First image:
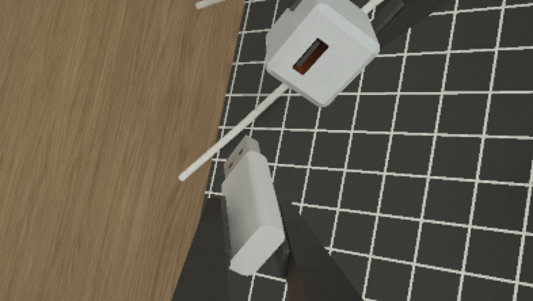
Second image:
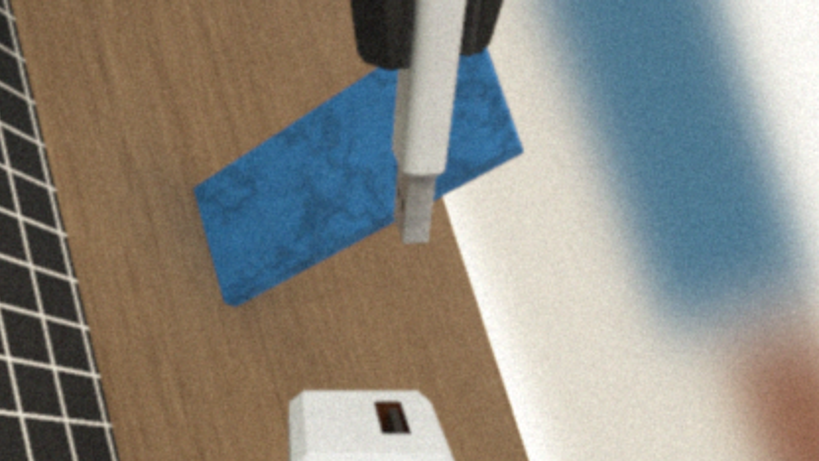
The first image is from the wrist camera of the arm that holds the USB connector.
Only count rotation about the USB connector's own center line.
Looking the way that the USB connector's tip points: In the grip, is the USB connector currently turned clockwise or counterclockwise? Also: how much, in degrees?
31° clockwise

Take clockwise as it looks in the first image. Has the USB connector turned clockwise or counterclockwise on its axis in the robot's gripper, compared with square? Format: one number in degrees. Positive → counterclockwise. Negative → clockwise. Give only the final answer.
-31

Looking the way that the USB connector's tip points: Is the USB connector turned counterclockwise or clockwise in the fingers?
clockwise

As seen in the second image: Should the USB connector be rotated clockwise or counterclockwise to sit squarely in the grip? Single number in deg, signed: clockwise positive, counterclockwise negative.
-31
